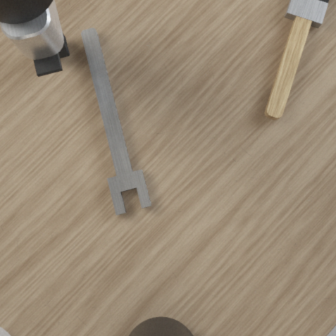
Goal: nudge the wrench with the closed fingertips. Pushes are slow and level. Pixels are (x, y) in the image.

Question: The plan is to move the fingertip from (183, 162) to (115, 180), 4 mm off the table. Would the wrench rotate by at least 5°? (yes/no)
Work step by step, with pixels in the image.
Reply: In the image, it goes mostly left.
The center of mass is at (112, 126).
The push's line passes below the center of mass.
Pushing left, below the center of mass, turns it clockwise.
Answer: yes
